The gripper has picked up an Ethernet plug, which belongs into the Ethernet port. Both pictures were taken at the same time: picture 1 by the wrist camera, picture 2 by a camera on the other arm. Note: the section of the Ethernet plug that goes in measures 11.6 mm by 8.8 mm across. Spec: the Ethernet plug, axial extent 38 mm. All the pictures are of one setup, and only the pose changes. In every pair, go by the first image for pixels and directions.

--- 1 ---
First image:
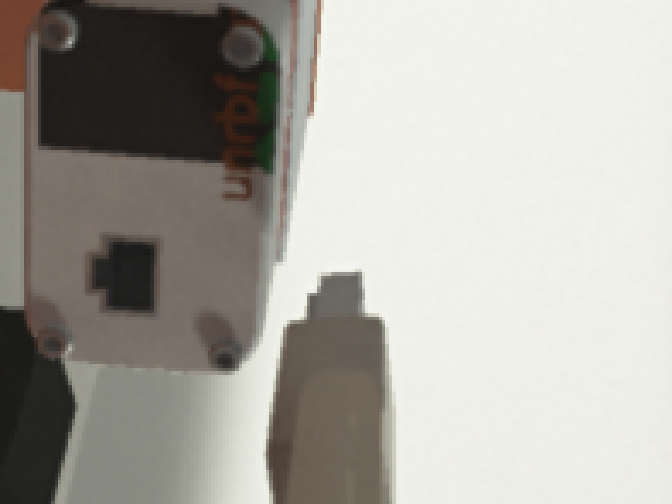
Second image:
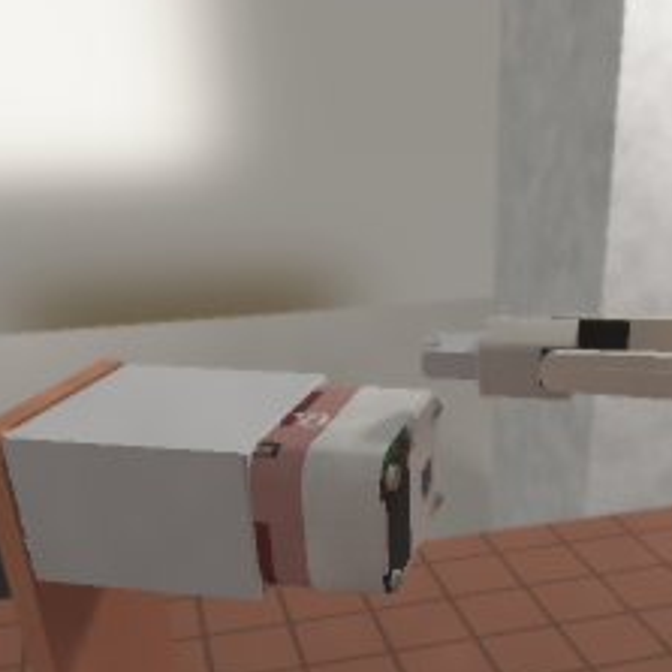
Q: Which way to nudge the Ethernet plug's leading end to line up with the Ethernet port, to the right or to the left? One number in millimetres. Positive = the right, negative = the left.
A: -33.3
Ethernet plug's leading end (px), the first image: (344, 304)
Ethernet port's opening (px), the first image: (130, 276)
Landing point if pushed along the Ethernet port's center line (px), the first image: (344, 303)

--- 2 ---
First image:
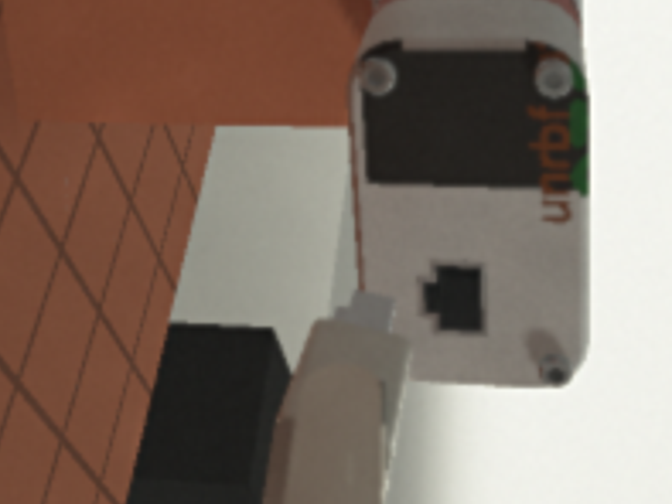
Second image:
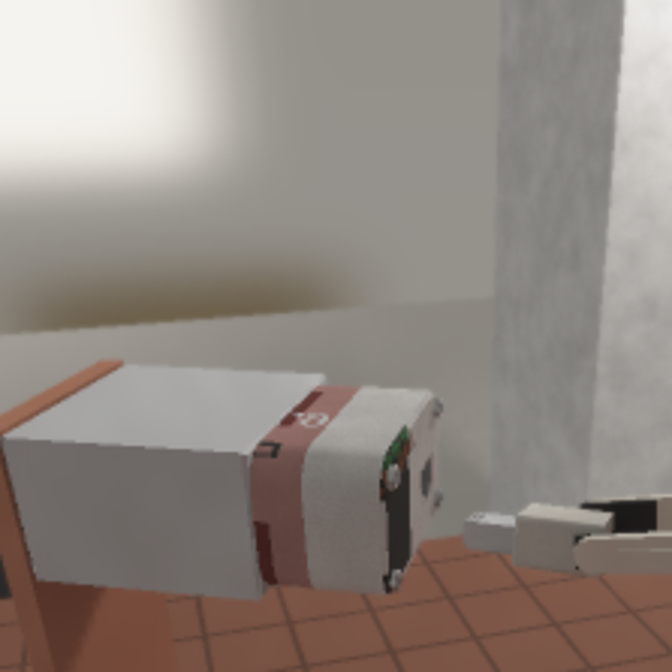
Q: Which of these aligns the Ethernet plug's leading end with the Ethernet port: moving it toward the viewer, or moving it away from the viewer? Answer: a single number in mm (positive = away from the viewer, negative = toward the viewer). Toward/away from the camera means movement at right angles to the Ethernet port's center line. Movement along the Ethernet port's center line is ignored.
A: +0.8
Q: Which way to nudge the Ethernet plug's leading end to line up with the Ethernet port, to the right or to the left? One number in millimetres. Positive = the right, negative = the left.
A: +13.3
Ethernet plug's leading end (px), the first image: (369, 327)
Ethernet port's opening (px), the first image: (459, 298)
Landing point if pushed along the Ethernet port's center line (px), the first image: (380, 278)

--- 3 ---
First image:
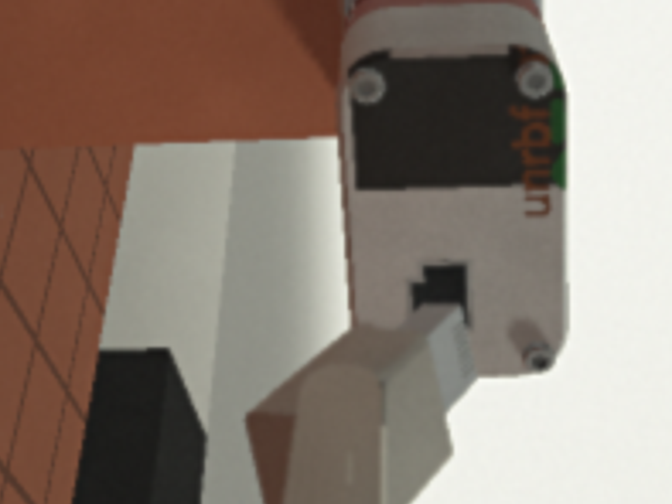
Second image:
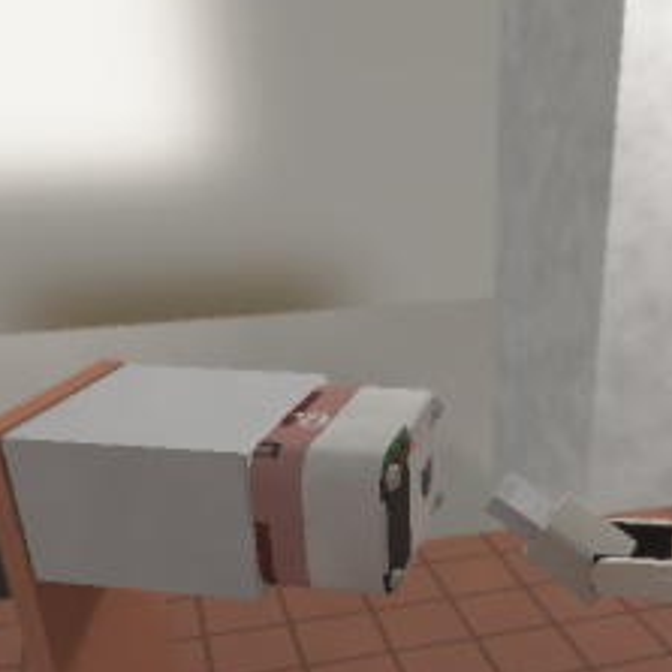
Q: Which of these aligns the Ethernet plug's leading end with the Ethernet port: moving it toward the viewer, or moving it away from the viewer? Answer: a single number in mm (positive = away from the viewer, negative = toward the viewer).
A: +6.9
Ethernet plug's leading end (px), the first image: (451, 340)
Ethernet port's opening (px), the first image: (446, 296)
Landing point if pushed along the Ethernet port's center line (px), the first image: (445, 261)

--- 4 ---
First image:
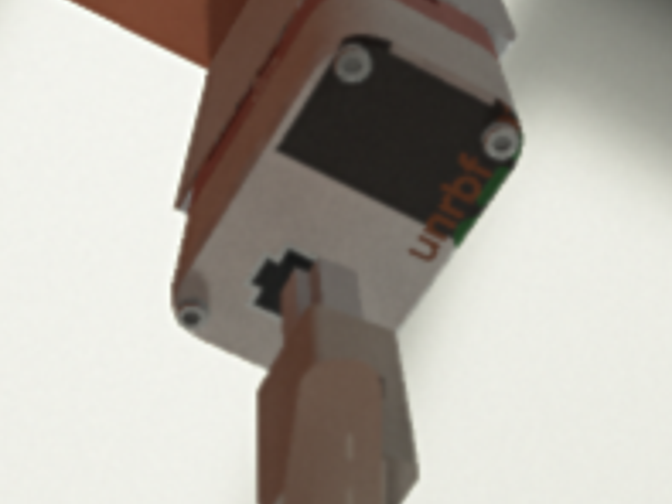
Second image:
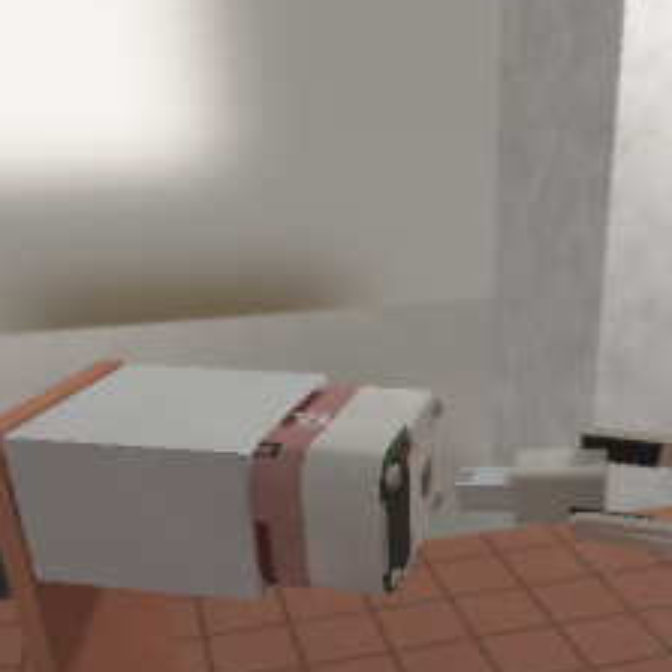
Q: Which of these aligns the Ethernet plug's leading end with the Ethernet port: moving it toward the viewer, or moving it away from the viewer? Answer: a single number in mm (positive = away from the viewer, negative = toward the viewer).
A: +7.2
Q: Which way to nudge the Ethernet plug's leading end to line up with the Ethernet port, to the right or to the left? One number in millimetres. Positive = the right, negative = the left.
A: -4.8
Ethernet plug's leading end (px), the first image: (320, 291)
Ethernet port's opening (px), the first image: (289, 285)
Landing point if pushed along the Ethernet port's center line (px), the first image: (320, 248)

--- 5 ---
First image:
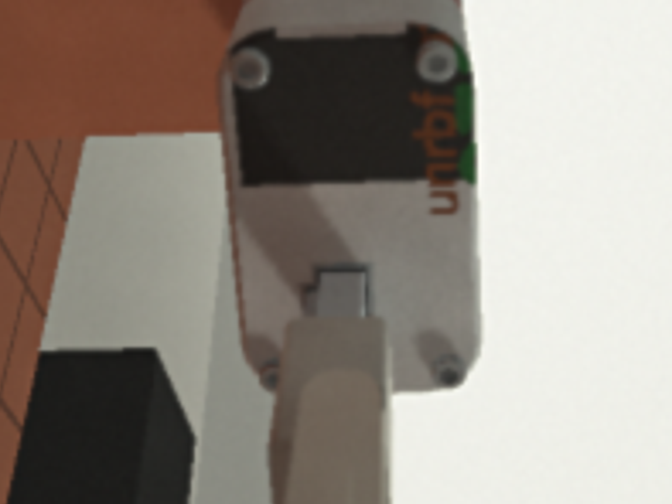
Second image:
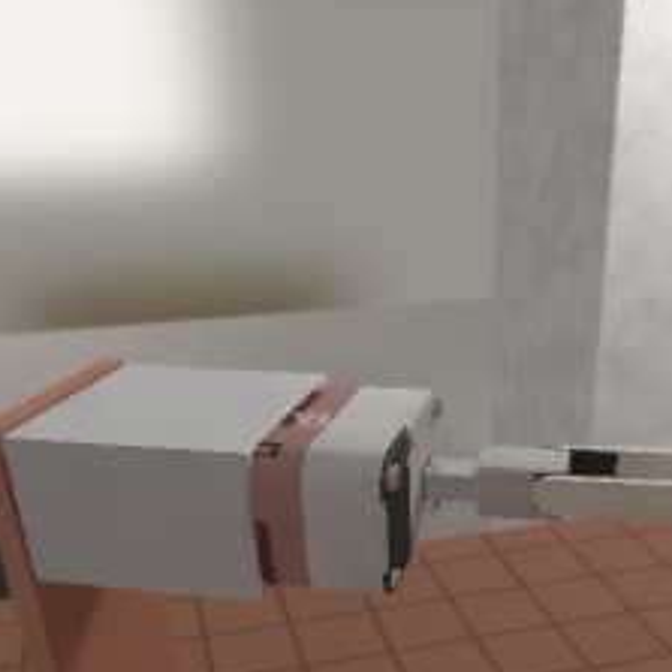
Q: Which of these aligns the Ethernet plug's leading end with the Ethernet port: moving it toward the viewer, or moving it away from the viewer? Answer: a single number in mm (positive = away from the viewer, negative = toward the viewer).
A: 0.0
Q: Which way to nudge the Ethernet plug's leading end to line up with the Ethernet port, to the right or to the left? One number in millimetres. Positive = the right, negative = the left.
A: 0.0
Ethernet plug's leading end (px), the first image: (344, 303)
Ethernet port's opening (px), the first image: (344, 303)
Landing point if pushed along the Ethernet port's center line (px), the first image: (344, 303)

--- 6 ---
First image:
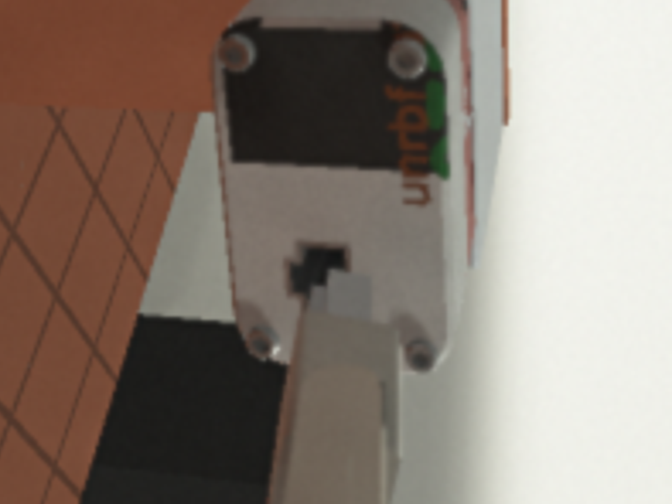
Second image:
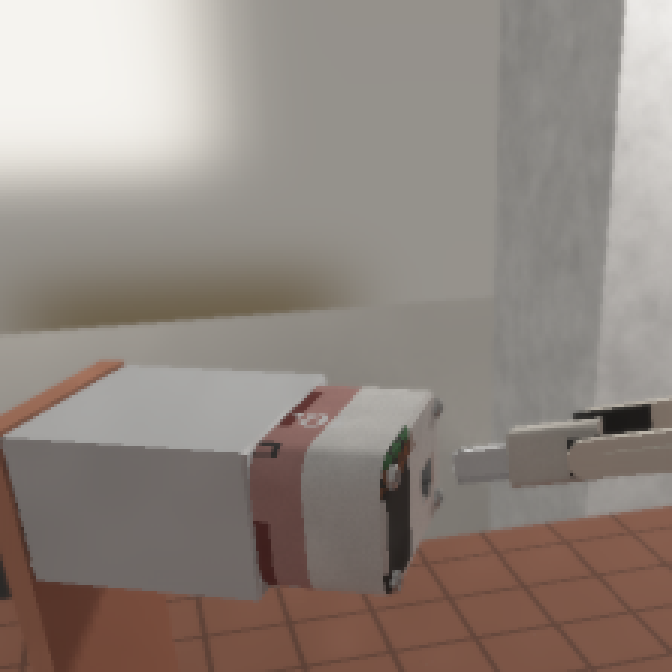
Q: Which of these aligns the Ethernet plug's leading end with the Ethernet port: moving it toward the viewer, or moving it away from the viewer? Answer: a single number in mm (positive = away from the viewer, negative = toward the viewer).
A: +4.4
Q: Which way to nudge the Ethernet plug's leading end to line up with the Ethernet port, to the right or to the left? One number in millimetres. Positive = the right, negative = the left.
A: -4.2
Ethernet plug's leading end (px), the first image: (344, 303)
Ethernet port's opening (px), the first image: (325, 280)
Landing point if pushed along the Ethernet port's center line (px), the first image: (357, 268)
